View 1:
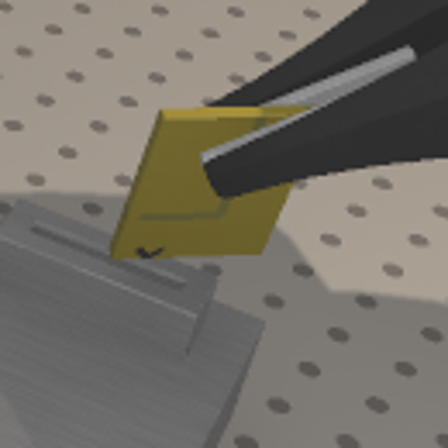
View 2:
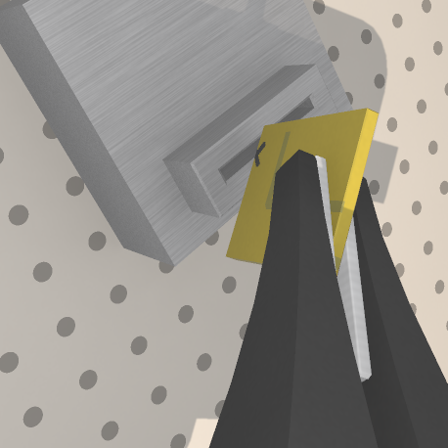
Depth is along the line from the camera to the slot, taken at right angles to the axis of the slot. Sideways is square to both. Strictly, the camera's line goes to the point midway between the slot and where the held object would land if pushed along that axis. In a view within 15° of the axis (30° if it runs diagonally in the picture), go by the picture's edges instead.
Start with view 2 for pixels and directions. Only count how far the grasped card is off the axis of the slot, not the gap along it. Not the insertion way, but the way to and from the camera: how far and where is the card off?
5.7 mm too close to the camera

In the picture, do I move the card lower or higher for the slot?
Move it higher in the picture.

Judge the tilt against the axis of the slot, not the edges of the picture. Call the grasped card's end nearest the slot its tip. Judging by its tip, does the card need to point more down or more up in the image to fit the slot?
up

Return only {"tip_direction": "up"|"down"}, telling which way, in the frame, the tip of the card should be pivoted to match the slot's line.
{"tip_direction": "up"}

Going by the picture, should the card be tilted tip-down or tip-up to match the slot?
tip-up

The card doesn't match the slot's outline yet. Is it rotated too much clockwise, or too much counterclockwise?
It's rotated too much counterclockwise.

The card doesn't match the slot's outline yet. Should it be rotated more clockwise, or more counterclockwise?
It should be rotated more clockwise.

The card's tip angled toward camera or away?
away

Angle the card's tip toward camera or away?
toward
